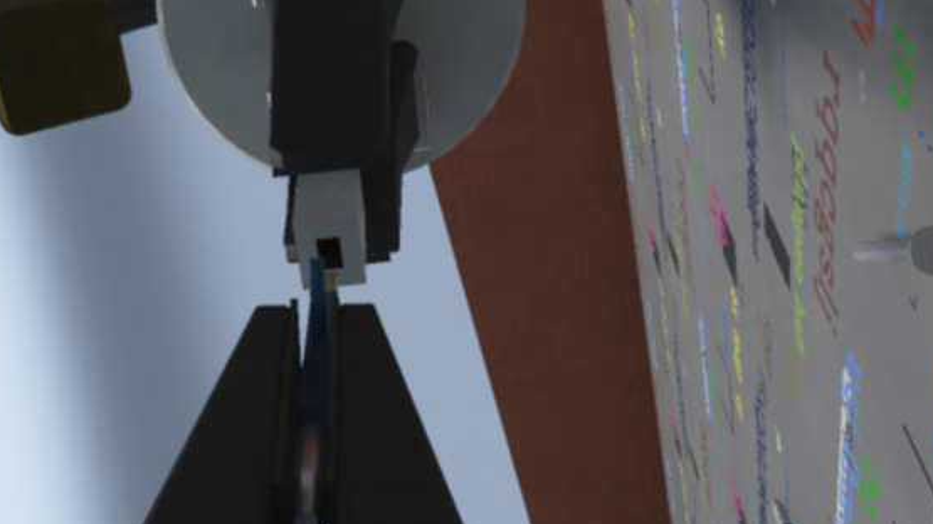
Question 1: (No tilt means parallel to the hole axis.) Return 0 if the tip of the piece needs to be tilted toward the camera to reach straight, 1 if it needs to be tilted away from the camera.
0
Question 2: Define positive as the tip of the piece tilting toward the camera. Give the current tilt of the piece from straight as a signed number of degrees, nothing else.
-1.6
